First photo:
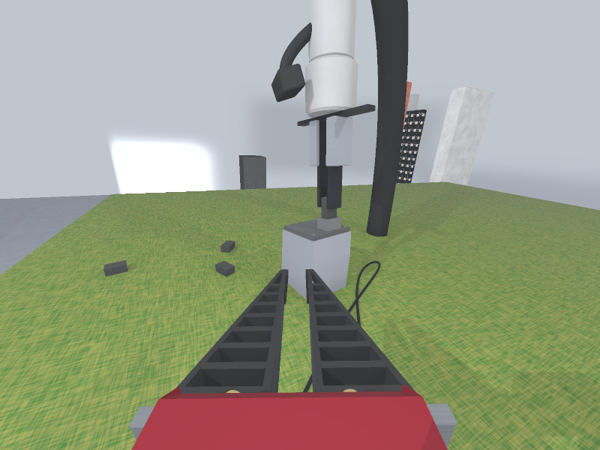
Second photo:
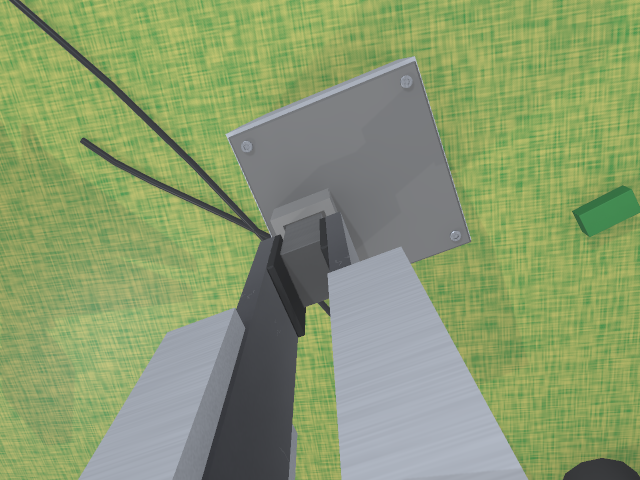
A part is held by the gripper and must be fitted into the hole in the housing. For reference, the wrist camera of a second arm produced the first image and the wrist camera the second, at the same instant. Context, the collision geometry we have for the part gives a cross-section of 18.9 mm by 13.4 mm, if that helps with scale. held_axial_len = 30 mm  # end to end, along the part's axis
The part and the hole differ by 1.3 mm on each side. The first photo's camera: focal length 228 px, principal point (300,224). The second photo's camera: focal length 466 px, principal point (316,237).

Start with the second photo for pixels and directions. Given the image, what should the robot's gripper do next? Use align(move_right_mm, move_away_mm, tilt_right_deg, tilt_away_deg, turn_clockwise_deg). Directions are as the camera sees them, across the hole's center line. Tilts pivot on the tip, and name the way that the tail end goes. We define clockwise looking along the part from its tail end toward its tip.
align(0.3, 0.8, 0, 0, 0)
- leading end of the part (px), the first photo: (328,217)
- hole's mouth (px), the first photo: (329,217)
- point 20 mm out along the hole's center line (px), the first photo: (329,204)
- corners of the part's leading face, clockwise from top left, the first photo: (321,217), (330,215), (336,217), (327,219)
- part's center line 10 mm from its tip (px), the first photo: (329,210)
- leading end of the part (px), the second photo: (313,242)
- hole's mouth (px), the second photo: (314,244)
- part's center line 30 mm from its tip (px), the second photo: (312,274)
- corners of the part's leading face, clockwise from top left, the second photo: (286,225), (321,212), (339,258), (306,271)
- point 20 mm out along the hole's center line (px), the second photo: (314,264)
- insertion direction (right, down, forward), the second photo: [-0.01, -0.31, 0.95]
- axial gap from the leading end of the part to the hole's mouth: 0.2 mm
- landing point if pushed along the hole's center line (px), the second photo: (313,242)
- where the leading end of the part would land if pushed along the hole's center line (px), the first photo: (328,217)
